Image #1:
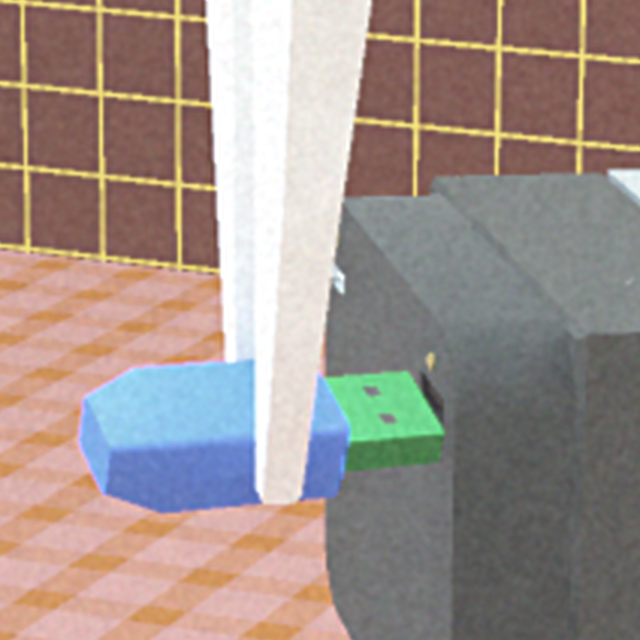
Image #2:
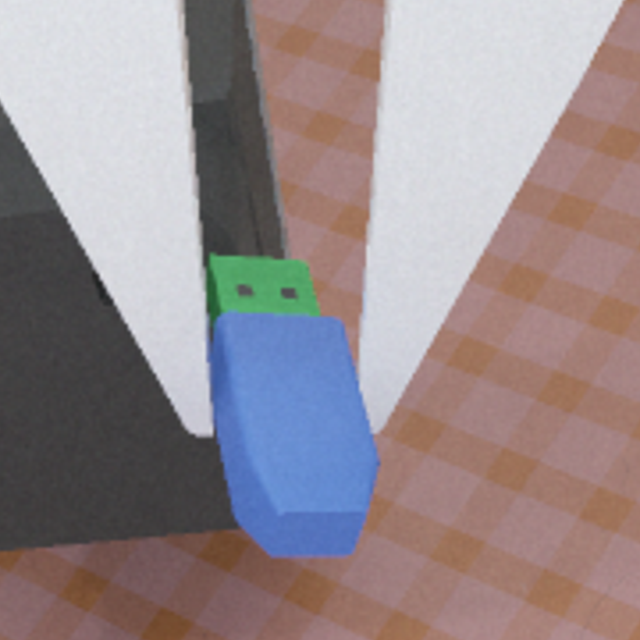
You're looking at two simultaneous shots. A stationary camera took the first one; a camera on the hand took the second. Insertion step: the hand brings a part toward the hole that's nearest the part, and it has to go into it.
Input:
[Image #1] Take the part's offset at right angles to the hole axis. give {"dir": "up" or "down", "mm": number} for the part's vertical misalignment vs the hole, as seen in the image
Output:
{"dir": "down", "mm": 1}
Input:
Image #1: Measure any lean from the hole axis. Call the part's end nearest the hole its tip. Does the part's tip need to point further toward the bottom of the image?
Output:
Yes
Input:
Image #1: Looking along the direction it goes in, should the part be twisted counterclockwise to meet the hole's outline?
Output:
Yes.
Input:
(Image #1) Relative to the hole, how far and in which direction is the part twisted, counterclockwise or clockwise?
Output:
It's twisted 20° clockwise.
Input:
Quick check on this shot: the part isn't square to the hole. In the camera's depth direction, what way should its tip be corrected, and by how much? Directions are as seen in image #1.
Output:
Toward the camera, 10°
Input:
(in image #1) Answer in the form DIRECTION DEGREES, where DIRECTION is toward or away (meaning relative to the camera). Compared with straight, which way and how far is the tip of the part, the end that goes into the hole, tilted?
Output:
away 10
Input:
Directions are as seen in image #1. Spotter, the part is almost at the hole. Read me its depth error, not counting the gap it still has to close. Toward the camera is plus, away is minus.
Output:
+14 mm
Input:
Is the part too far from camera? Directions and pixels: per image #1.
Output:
No
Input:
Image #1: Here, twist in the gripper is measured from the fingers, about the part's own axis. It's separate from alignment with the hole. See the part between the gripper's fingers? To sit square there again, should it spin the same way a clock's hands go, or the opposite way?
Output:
It should spin the opposite way to a clock's hands, by 12°.
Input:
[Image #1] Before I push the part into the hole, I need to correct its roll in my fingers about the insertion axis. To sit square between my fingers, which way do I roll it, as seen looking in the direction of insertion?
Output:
Counterclockwise
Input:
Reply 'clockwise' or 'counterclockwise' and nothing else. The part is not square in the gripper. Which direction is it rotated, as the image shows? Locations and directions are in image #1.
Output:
clockwise
